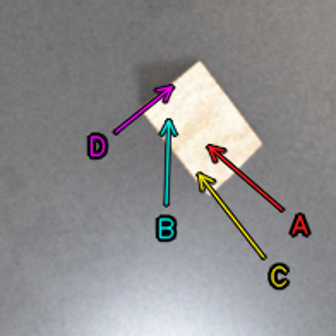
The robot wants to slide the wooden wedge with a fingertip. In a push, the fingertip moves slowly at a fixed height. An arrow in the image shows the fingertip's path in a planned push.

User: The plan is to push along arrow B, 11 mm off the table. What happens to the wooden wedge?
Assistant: It slides, and turns clockwise by about 15° (seen from above).

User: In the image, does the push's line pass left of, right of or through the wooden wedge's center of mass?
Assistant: Left of it

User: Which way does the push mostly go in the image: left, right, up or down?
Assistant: up

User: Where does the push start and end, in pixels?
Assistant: From [166, 204] to [168, 120]
